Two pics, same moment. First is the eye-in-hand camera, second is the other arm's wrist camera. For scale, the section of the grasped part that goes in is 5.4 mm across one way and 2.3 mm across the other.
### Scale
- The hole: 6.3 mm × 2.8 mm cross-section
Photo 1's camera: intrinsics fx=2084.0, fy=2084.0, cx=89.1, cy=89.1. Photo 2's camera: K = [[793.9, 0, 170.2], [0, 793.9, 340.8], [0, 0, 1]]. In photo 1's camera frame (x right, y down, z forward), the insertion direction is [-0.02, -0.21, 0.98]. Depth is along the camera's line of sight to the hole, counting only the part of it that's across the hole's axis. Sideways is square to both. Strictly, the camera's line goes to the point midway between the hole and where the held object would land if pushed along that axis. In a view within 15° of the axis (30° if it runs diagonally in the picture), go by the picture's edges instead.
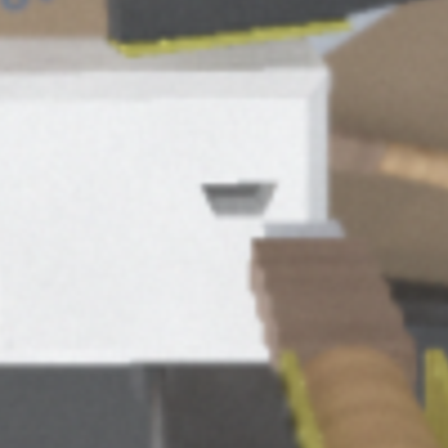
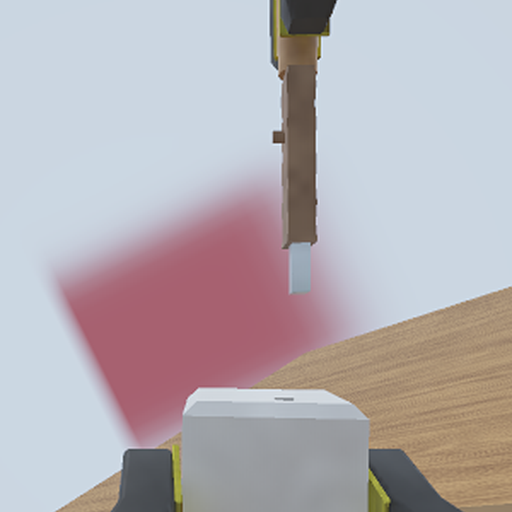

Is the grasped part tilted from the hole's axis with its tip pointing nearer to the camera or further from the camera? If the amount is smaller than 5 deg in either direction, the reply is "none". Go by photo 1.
none
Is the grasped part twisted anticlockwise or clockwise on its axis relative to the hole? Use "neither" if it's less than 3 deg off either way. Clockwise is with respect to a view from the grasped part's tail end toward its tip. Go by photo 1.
neither
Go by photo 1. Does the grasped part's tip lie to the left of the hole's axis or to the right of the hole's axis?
Right
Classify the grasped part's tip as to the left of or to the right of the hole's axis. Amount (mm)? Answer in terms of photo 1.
Right, 3.2 mm
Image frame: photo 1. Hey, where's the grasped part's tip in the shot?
(298, 235)
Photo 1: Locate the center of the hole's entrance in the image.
(239, 200)
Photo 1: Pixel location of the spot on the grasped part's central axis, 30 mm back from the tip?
(353, 394)
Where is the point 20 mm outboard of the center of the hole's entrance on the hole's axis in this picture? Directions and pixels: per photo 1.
(266, 277)
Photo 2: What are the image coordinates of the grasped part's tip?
(299, 293)
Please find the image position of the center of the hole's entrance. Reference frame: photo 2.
(285, 399)
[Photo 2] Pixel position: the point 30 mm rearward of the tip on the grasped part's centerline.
(297, 66)
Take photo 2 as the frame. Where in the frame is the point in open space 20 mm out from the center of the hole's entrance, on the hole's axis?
(287, 252)
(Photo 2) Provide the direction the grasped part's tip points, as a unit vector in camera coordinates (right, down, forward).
[0.01, 1.00, -0.01]
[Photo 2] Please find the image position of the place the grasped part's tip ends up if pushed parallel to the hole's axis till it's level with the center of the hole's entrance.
(297, 401)
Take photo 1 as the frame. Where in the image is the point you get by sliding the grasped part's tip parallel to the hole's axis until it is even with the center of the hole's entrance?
(276, 183)
